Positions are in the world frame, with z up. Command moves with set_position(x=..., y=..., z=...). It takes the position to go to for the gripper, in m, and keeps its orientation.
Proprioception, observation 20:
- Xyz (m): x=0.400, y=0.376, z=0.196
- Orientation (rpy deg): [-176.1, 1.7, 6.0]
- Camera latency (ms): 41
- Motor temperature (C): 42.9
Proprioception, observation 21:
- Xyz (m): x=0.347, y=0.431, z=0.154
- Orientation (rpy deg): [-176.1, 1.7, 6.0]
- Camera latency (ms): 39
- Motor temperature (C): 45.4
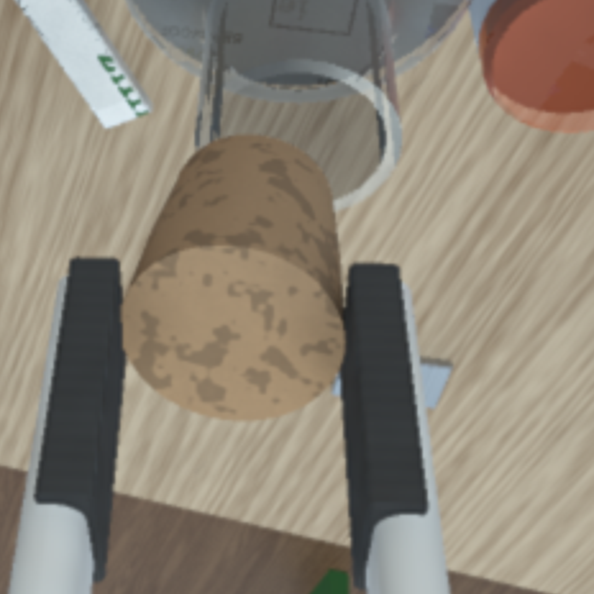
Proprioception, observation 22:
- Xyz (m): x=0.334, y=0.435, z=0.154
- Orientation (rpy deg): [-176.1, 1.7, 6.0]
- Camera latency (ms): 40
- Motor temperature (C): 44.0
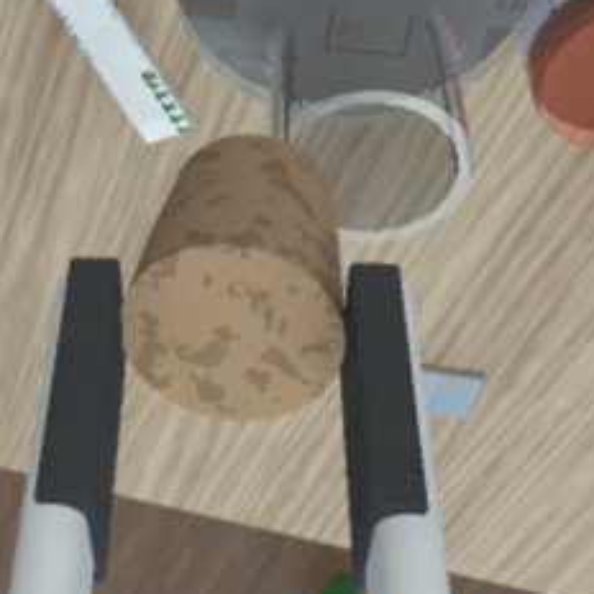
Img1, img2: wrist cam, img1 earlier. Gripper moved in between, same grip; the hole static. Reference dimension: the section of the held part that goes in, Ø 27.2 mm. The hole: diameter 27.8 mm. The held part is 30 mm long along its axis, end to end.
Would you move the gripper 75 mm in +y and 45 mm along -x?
set_position(x=0.289, y=0.510, z=0.154)
